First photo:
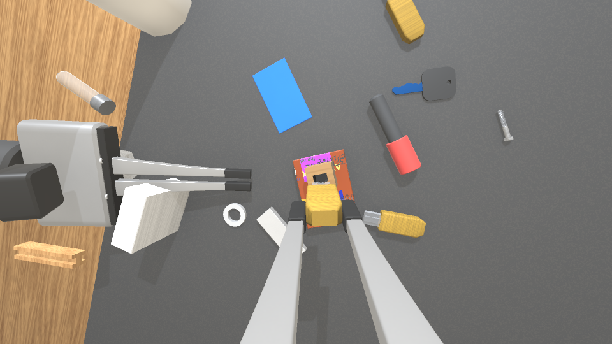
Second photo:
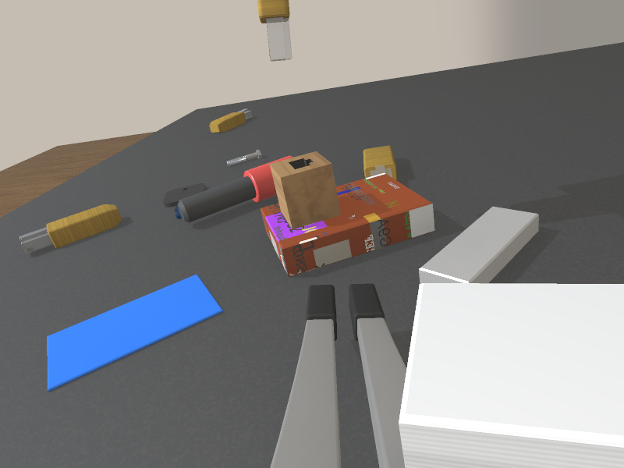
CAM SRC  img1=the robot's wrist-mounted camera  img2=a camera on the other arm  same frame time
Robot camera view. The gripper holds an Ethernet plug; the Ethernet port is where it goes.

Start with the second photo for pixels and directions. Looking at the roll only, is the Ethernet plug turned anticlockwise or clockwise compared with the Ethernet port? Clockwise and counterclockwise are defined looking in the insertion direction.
Clockwise
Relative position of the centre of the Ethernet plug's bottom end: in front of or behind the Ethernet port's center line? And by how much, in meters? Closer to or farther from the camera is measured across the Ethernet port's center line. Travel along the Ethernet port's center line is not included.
Behind, 0.0049 m
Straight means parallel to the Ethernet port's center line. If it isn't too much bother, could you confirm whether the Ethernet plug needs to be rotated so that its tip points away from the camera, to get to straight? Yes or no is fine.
Yes
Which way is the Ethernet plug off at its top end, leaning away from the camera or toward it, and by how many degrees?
Away from the camera, 8°
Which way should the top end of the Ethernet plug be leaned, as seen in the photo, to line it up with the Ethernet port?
Left
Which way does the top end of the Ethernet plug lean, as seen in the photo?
Right
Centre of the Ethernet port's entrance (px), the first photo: (320, 178)
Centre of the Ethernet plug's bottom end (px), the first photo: (320, 186)
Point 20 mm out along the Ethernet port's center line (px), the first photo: (317, 181)
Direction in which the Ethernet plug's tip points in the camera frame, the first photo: [0.02, -0.22, 0.98]
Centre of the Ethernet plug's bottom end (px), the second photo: (278, 60)
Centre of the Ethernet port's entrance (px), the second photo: (299, 163)
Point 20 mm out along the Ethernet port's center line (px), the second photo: (289, 118)
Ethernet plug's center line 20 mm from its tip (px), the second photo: (273, 5)
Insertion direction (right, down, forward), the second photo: [0.19, 0.88, 0.44]
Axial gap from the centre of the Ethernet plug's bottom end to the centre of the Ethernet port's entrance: 0.0429 m
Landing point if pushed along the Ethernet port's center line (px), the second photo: (299, 160)
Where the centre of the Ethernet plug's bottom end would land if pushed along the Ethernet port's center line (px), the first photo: (326, 178)
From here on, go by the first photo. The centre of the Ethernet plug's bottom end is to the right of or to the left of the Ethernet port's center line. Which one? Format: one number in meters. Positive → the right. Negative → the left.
0.0049
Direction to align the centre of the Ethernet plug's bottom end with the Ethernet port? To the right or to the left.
Left
